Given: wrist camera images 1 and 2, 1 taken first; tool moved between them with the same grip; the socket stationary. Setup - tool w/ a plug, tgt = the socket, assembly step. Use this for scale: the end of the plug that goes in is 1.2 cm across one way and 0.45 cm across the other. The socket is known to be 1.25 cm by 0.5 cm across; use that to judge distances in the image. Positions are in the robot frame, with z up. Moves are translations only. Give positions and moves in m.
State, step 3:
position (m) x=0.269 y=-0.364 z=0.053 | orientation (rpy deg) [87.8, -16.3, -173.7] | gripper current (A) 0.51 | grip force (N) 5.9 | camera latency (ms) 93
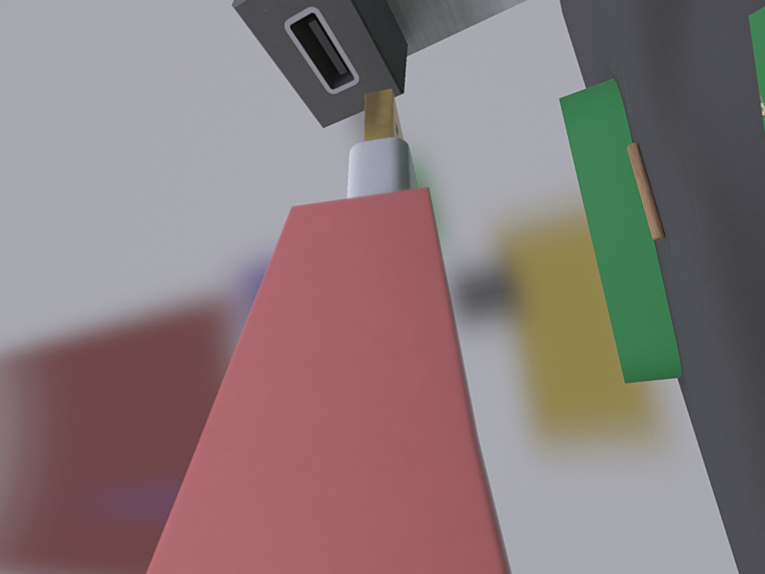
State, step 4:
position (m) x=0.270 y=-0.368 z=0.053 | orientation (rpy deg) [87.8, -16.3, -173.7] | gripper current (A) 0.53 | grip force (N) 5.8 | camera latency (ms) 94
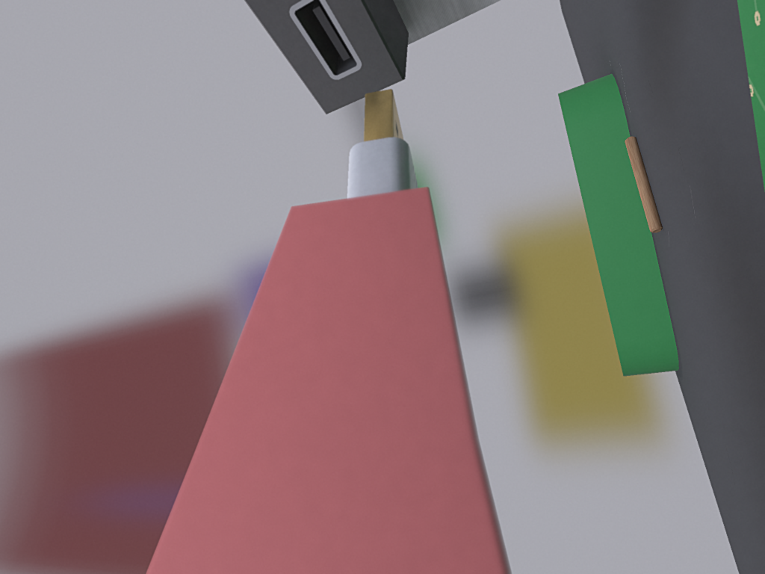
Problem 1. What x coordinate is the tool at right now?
0.270
